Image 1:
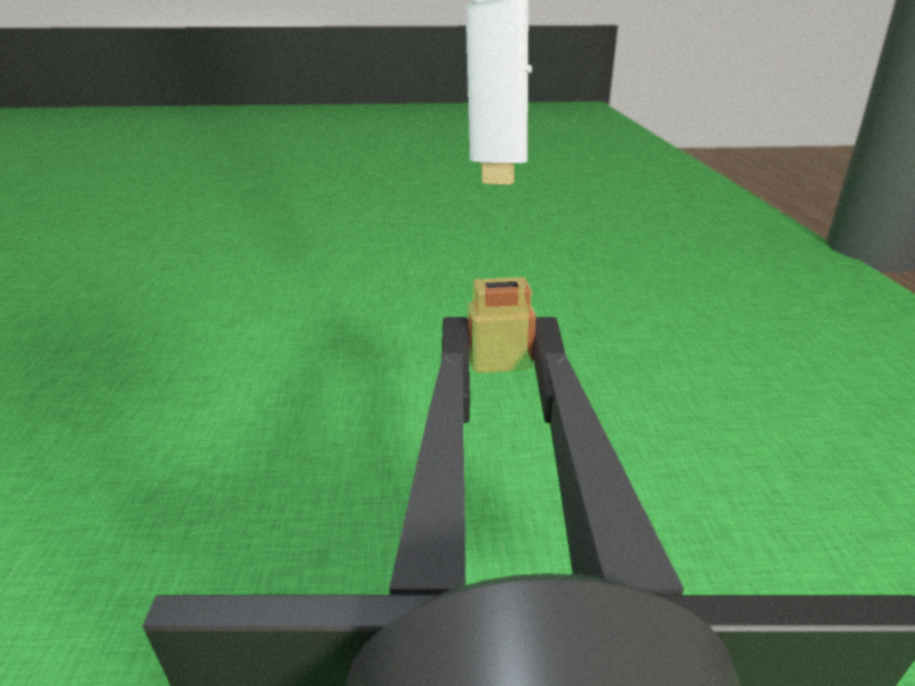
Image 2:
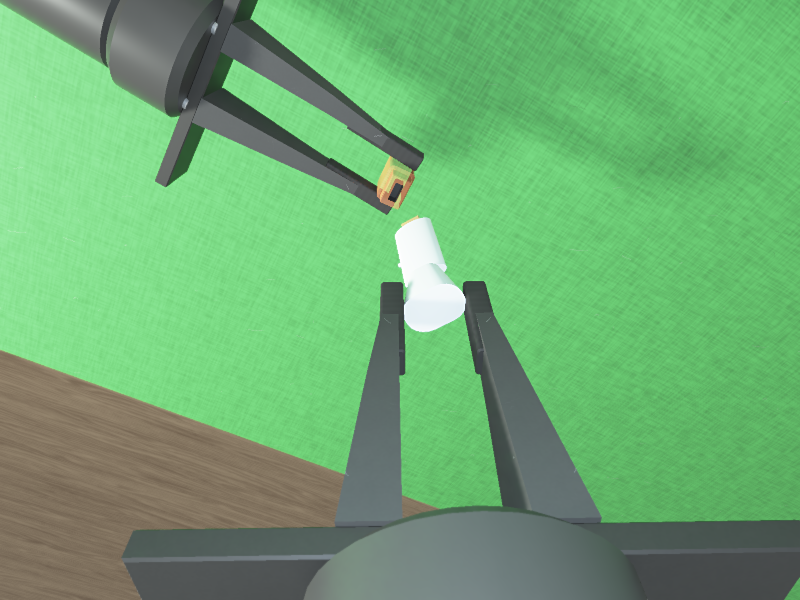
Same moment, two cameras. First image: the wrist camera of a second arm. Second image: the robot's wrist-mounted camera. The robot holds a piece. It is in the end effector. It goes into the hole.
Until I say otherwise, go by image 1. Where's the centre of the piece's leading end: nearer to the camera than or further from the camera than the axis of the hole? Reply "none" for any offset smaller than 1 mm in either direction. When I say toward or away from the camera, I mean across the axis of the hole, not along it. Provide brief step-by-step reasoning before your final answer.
Image 1: tip at [498, 182], hole at [501, 284]
Image 2: tip at [411, 222], hole at [395, 192]
Let g be the gap along the axis, d the offset away from image 1's camera, and s the offset to the right in image 1
s ≈ -1.6 mm
In image 1 it looks 26.0 mm out along the axis: 0.92 g + 0.39 d = 26.0
In image 2 it looks 6.2 mm across the axis (right is positive): 0.82 d - 0.58 s = 6.2
Solving: g = 25.5 mm, d = 6.4 mm
Answer: Further
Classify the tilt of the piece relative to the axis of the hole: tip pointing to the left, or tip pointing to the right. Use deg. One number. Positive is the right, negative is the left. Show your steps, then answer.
Tip at [498, 182]
30 mm back along its center line: [496, 54]
If it were straight, that would be at [500, 54]
The difference has a component of 4.1 px to the left
At about 4.23 px/mm, that's 4.1 / 4.23 = 1.0 mm
Its tail end leans asin(1.0 / 30) = 2° that way, so its tip points to the right
Answer: 2
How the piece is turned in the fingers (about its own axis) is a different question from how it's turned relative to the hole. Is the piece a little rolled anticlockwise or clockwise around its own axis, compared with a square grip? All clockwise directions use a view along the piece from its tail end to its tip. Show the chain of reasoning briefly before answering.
Across its tip, its midline runs from [484, 182] to [511, 183]
Square in the fingers, that would run from [489, 181] to [506, 184]
So it's rolled about 28° anticlockwise
Answer: Anticlockwise
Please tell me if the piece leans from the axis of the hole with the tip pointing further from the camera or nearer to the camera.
Nearer
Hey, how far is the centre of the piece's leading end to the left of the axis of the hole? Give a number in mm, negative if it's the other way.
1.6
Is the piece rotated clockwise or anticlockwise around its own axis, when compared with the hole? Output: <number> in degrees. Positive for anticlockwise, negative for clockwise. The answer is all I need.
-36
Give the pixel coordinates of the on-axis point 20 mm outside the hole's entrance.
[503, 211]
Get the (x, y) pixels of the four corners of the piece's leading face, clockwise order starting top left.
[482, 183], [487, 181], [514, 182], [509, 184]
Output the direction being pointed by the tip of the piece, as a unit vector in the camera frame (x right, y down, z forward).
[0.04, 0.92, 0.39]
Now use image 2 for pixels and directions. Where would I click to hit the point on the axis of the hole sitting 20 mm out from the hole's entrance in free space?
[395, 211]
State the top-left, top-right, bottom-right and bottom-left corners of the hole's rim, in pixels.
[395, 182], [404, 186], [395, 202], [387, 199]
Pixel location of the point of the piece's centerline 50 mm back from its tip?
[429, 290]
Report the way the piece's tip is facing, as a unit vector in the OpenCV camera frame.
[-0.10, -0.57, 0.82]
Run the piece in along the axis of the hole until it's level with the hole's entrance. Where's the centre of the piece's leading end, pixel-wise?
[409, 197]
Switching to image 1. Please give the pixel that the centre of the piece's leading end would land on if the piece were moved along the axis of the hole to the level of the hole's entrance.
[496, 275]
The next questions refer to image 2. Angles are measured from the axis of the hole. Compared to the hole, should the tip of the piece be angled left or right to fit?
Right.
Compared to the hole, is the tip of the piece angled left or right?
Left.
